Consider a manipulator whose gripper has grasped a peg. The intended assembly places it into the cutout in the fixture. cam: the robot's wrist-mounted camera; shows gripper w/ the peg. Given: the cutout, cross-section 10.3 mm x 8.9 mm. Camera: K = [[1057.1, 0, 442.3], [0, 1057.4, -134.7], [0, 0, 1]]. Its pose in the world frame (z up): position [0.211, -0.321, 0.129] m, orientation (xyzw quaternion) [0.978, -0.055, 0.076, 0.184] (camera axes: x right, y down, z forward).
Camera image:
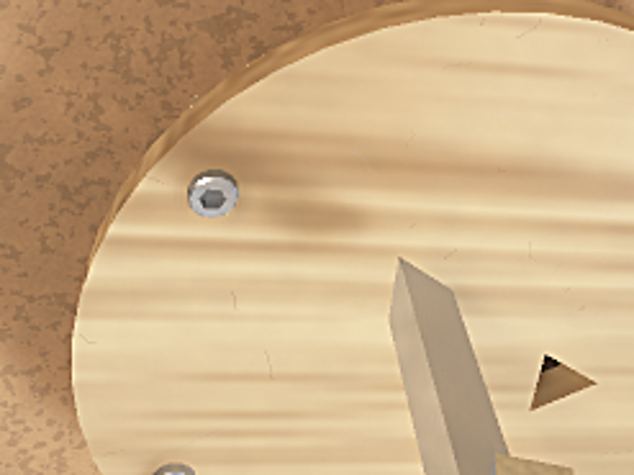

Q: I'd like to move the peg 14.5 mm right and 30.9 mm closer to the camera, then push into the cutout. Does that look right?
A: Not yet. That move goes the wrong way. Swing the peg's rear end 4° left and 9° farther from the camera, pivoting on its tip. Move the peg 14.5 mm right and 30.9 mm farther from the camera. Then slide it straight in.
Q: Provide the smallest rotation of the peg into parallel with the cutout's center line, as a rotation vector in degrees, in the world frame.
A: [9, -2, 0]
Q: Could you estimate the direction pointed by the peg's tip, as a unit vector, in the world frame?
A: [-0.04, -0.16, -0.99]
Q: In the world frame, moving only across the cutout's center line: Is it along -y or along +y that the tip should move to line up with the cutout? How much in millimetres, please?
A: 28.5 mm -y
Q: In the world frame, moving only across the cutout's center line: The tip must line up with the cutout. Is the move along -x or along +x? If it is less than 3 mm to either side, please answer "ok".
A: +x
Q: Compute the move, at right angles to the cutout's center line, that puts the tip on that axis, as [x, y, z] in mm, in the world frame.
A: [18.7, -28.5, 0.0]
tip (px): (413, 288)
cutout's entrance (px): (557, 383)
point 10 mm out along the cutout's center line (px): (578, 445)
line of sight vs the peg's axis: 34°
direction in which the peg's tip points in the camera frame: [-0.19, -0.19, 0.96]
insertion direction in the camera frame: [-0.17, -0.35, 0.92]
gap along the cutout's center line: 7.8 mm
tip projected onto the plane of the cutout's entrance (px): (404, 244)
